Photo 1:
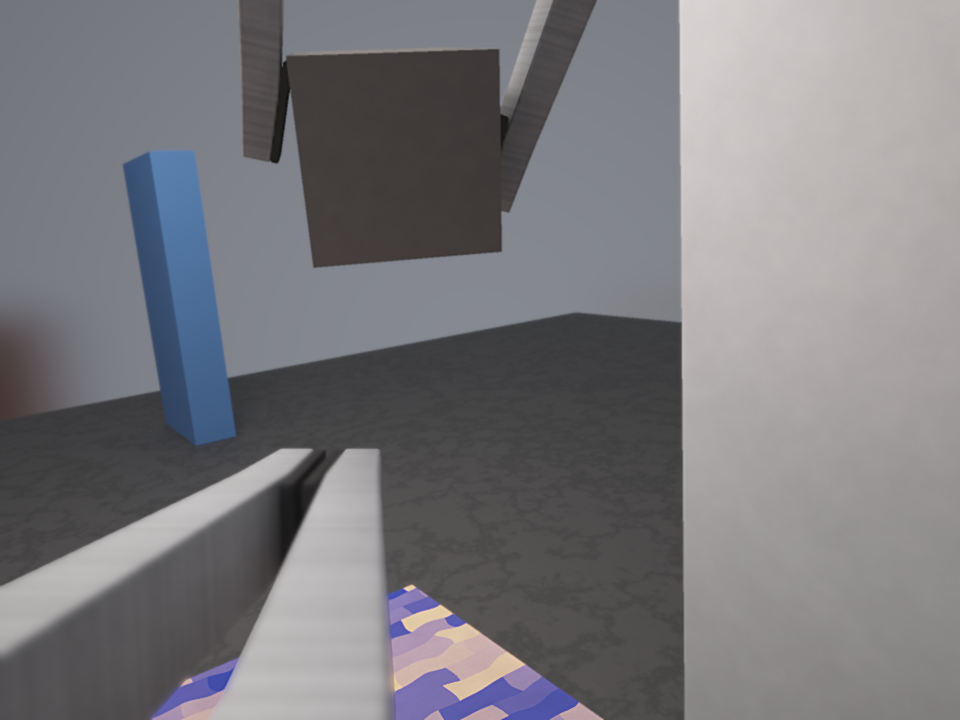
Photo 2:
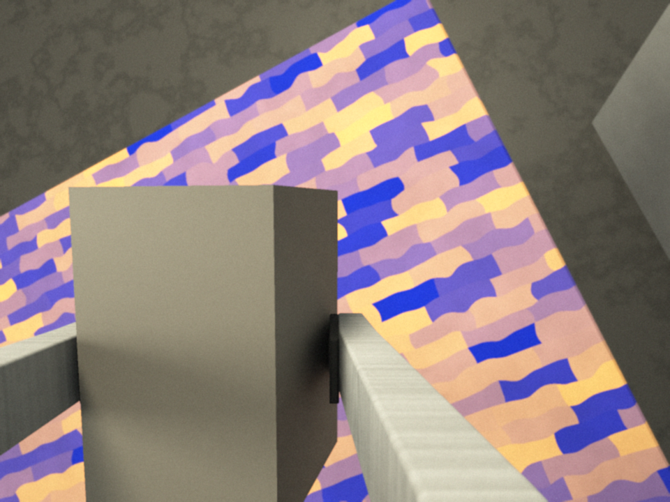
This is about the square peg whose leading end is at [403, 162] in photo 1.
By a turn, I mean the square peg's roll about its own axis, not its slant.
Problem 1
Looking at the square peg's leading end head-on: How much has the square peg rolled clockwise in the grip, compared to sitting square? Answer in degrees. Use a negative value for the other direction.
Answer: -16
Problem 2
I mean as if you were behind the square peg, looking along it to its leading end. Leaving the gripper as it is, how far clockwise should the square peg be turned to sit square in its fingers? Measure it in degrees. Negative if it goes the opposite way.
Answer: -16
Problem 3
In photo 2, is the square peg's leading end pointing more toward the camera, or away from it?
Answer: away
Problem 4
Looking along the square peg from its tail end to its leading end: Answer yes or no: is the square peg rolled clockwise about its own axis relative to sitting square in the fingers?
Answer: yes
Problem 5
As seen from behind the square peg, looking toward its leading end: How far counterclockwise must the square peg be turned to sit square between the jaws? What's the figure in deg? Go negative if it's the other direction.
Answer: 16
